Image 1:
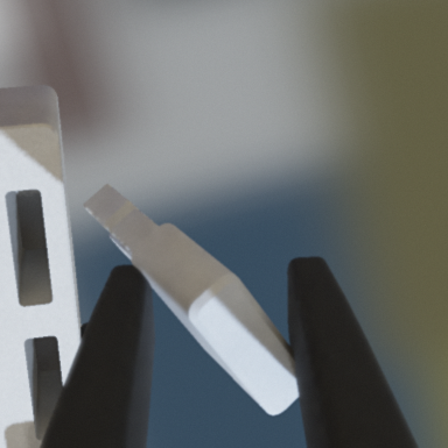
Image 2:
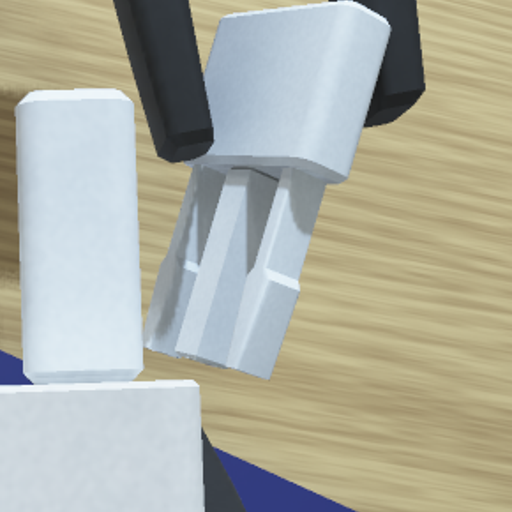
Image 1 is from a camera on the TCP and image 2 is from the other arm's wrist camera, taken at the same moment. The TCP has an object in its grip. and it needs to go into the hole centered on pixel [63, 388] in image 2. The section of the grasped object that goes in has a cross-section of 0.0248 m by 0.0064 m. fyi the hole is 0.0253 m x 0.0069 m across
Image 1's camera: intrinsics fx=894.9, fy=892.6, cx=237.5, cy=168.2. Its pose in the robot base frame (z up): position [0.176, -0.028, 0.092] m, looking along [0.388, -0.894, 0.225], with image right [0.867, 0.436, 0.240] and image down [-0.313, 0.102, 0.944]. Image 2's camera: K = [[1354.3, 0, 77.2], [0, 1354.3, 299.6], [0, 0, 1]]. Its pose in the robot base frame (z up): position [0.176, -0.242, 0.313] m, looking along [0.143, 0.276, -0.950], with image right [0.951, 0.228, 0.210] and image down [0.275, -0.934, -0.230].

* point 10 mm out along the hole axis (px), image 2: [61, 314]
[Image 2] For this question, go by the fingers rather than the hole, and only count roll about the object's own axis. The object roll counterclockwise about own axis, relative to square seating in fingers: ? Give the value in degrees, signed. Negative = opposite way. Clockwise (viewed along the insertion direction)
31
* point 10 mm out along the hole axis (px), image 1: [28, 271]
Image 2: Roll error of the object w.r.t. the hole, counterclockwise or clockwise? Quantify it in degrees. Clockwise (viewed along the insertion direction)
31 degrees counterclockwise
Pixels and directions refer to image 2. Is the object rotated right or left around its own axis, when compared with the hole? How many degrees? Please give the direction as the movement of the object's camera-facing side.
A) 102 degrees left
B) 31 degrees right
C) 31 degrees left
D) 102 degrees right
B
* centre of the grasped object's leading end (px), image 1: [126, 231]
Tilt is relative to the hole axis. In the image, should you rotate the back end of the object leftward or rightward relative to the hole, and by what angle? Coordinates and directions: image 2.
Leftward, 19°
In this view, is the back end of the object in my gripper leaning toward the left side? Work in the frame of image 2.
No
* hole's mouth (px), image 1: [29, 249]
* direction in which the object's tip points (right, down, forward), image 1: [-0.50, -0.30, 0.81]
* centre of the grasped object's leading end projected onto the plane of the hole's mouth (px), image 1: [125, 225]
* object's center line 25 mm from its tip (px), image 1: [182, 283]
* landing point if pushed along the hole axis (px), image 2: [202, 383]
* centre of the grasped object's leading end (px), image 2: [201, 362]
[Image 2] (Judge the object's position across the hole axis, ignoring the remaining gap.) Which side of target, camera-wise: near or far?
Far.
